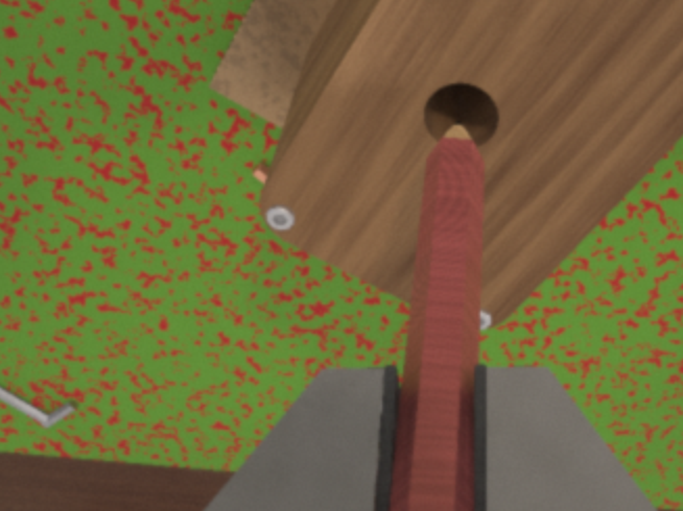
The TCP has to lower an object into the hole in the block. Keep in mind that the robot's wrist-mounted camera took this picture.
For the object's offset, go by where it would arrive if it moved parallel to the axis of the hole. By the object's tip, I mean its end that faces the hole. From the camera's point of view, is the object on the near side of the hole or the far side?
The far side.
